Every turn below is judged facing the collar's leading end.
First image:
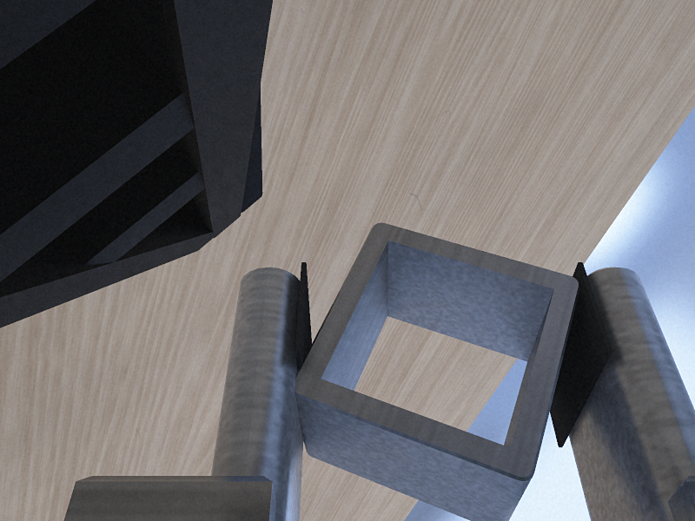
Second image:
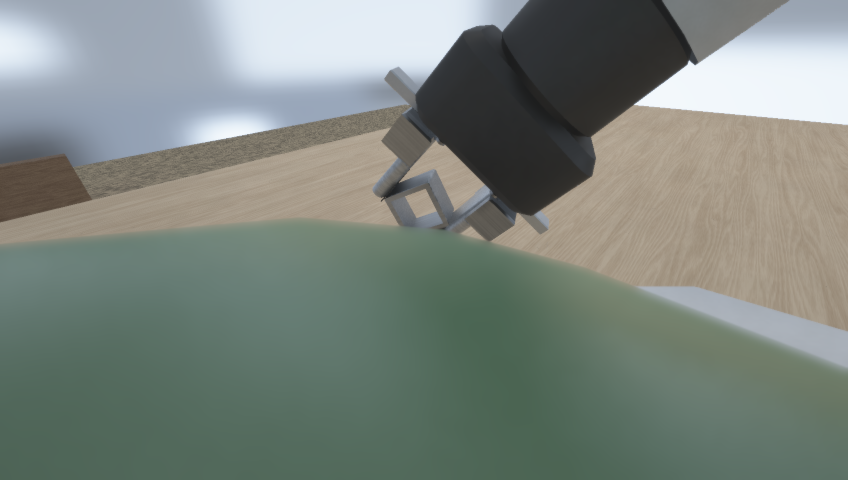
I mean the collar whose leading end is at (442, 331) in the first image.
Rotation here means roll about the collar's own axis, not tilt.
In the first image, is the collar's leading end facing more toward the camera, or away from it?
Toward
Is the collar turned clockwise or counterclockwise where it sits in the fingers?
Clockwise
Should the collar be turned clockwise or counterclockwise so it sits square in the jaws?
Counterclockwise
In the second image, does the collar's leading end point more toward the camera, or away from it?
Toward
